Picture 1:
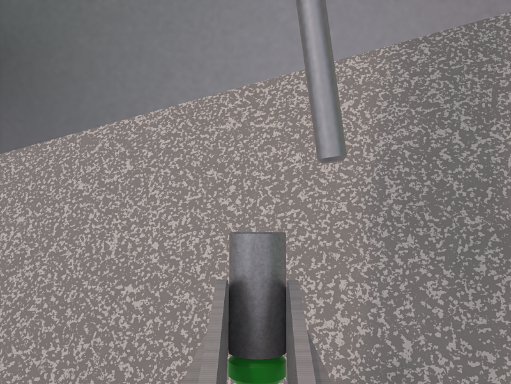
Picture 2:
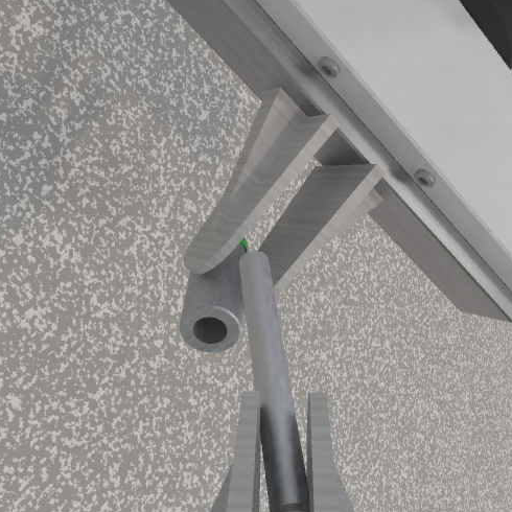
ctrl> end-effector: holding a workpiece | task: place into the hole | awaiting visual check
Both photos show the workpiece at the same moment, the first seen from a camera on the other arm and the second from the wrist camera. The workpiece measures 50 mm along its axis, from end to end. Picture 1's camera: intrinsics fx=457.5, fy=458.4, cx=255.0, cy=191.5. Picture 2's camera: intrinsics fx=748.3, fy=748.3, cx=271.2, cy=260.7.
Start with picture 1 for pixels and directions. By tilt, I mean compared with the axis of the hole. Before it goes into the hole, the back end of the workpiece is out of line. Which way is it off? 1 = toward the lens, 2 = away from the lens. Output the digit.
1

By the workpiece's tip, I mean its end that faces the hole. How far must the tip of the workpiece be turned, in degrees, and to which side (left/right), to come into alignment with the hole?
8 degrees, left

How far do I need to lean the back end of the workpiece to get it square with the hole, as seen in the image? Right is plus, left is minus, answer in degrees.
8°

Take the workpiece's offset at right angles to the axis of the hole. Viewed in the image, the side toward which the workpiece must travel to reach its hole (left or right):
Left

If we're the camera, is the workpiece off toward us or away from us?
toward us

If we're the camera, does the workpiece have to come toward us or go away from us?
away from us

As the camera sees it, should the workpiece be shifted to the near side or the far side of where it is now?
the far side
